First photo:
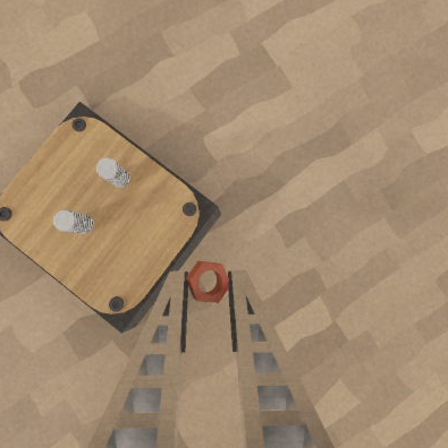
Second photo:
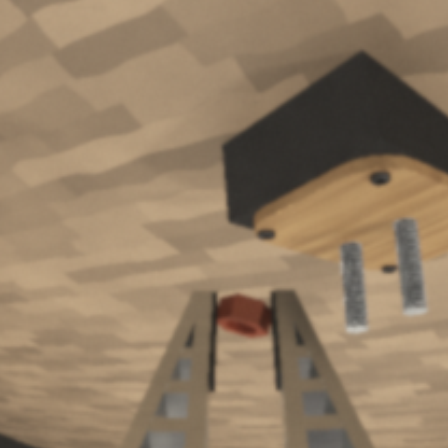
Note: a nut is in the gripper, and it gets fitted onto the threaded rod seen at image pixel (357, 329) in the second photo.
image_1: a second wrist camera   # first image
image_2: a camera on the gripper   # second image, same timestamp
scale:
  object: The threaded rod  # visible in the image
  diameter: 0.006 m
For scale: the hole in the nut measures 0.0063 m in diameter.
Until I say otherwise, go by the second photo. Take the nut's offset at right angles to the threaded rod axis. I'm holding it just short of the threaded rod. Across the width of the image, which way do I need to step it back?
To the right.

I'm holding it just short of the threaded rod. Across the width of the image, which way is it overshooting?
To the left.

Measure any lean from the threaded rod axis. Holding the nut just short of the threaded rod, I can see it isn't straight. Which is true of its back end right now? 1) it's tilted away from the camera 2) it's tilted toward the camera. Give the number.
2

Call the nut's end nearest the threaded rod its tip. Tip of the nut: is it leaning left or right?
Right.

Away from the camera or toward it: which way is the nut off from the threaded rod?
toward

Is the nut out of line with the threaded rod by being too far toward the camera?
Yes

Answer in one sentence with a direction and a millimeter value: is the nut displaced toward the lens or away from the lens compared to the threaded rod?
It is displaced 33.3 mm toward the lens.
